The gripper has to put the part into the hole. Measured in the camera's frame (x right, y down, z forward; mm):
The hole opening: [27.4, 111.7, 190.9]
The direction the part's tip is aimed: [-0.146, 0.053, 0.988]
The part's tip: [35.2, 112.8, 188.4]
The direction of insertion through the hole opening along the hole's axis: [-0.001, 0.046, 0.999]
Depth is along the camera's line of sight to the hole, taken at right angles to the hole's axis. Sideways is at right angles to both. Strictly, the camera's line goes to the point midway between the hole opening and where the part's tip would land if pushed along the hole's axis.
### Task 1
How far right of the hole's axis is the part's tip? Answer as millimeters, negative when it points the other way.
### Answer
7.2

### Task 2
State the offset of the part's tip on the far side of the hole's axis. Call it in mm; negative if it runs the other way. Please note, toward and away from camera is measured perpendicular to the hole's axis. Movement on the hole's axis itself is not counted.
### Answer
3.5

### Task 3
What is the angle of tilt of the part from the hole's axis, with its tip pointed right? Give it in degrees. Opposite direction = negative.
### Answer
-8
